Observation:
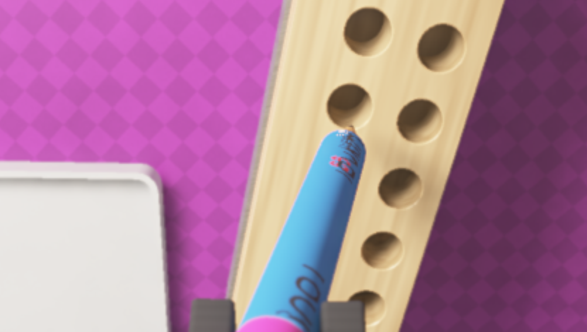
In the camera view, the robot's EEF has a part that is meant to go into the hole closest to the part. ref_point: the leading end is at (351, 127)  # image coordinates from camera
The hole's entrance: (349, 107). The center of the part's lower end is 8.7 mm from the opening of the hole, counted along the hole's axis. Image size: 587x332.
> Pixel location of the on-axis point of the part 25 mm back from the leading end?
(342, 154)

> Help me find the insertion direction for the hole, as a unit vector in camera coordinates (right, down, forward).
[0.00, -0.49, 0.87]

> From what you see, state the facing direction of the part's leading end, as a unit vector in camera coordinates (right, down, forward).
[0.16, -0.48, 0.86]

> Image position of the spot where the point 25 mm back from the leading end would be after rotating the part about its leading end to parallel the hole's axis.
(358, 155)

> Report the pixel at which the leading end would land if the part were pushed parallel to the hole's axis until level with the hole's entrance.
(349, 118)

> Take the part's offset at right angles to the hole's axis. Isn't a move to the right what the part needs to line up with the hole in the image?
Yes

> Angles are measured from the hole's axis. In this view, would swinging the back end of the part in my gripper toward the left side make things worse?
Yes

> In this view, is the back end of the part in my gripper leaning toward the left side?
Yes

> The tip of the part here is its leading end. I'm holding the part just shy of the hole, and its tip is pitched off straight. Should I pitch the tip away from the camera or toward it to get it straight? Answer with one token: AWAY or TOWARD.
TOWARD
